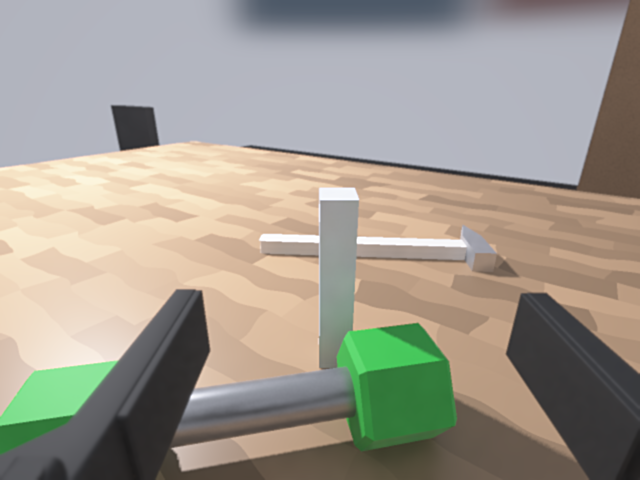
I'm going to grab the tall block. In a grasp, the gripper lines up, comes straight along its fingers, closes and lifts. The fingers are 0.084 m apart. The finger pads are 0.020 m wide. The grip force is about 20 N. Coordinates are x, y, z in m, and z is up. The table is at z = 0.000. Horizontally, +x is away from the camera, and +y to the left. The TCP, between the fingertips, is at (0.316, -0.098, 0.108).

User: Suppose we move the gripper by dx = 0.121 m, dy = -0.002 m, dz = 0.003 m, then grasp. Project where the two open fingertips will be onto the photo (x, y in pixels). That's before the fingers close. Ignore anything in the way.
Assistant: (269, 192) and (415, 193)

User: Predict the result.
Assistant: It's held firmly, and lifts cleanly.

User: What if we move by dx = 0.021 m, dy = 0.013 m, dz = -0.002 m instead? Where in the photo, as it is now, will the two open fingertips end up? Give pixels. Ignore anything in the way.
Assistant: (185, 287) and (440, 290)

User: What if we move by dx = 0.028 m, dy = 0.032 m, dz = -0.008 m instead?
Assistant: (142, 292) and (380, 294)
